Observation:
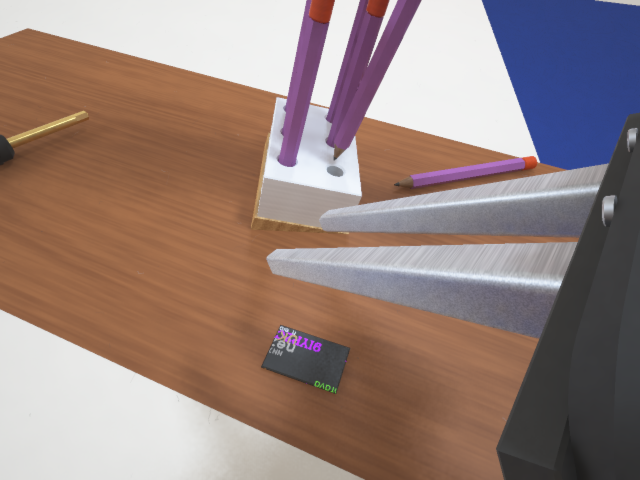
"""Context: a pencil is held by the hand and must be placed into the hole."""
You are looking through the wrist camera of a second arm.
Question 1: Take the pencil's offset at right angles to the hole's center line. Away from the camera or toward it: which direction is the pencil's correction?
Toward the camera.

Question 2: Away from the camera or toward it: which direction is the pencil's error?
Away from the camera.

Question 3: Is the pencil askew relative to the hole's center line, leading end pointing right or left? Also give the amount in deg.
Left, 6°

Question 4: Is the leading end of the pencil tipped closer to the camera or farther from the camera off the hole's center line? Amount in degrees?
Farther, 2°

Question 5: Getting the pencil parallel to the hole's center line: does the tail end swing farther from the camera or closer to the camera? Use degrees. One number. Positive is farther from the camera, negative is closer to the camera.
+2

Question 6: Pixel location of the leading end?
(334, 160)

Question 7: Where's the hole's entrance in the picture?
(335, 169)

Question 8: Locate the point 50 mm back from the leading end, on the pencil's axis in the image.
(366, 92)

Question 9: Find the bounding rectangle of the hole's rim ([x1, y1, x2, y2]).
[327, 164, 343, 175]

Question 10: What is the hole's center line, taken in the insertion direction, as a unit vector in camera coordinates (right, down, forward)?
[-0.24, 0.67, 0.71]

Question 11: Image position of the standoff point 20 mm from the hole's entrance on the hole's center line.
(344, 143)

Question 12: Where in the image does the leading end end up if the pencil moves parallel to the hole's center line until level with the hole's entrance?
(333, 161)
